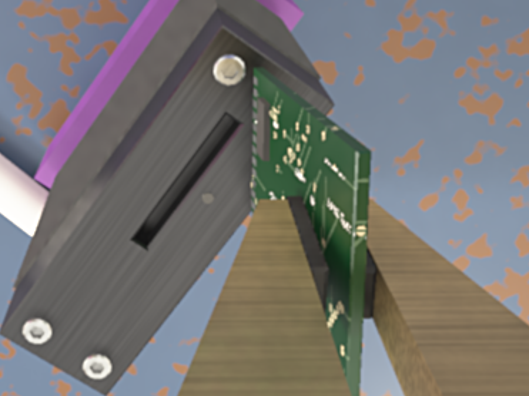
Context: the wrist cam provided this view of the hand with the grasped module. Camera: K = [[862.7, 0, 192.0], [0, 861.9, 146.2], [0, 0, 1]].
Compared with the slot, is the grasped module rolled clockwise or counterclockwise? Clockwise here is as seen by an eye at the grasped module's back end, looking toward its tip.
counterclockwise
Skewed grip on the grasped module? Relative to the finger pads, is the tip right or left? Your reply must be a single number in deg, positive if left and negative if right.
4
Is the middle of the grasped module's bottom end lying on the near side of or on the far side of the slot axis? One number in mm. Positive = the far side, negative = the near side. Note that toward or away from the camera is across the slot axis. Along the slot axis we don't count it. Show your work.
Tip at (256, 145), slot at (186, 183)
Gap along the axis ≈ 1.5 mm
Pushed straight in, it lands at (256, 142)
Its miss has a component of 29.9 px to the near side
Scale that way ≈ 5.29 px/mm
Offset = 29.9 / 5.29 = 5.7 mm
=> -5.7
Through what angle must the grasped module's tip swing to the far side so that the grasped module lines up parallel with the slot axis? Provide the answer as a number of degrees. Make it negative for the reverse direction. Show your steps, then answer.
Tip at (256, 145)
50 mm back along its center line: (326, 237)
If it were straight, that would be at (294, 274)
The difference has a component of 30.6 px to the near side
At about 7.55 px/mm, that's 30.6 / 7.55 = 4.1 mm
Its back end leans asin(4.1 / 50) = 5° that way, so its tip points to the far side
=> -5
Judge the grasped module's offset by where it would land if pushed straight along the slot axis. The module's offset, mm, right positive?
13.4 mm
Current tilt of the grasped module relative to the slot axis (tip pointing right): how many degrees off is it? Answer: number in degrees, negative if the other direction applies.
-5
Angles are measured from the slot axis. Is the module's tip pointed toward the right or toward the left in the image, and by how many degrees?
Toward the left, 5°
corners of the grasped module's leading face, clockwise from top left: (253, 67), (262, 67), (260, 219), (251, 219)
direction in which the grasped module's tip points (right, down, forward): [-0.09, -0.22, 0.97]
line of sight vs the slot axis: 21°
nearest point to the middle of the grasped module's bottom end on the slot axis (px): (186, 186)
